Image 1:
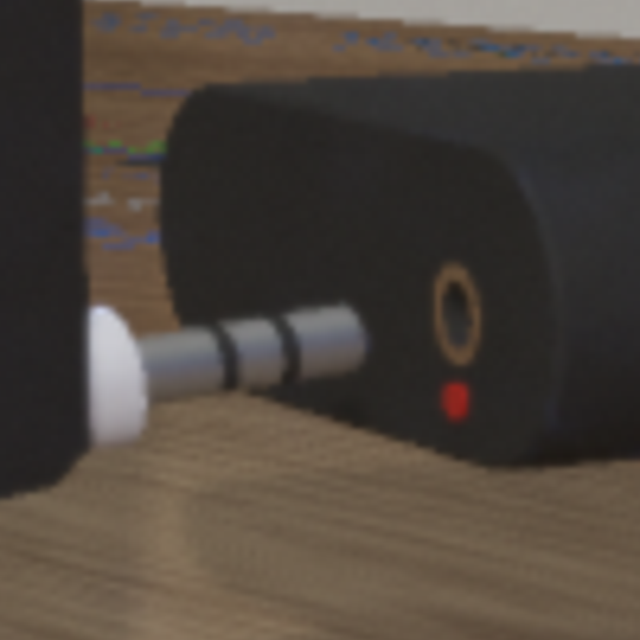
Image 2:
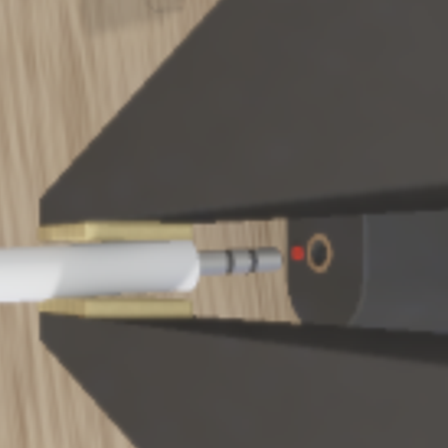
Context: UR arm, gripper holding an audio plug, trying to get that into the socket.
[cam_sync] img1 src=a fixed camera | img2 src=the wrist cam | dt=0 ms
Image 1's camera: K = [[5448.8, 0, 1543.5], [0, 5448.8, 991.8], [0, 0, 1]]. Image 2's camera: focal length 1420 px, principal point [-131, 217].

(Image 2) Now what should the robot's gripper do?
Tilt the audio plug's back end 3.4° up in the image and 4.1° towards the camera, pivoting on its tip. Move the audio plug 0.9 mm up in the image and 0.6 mm towards the camera. Then slide it straight in.
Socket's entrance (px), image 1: [457, 314]
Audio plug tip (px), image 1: [356, 336]
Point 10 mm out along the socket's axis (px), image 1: [283, 327]
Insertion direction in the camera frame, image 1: [0.80, -0.14, 0.59]
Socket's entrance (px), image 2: [319, 253]
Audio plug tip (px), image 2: [278, 259]
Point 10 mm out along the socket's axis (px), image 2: [257, 252]
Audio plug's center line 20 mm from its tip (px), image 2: [146, 266]
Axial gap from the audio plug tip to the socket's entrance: 6.3 mm
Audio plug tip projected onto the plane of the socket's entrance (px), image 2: [316, 259]
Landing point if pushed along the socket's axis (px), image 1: [464, 328]
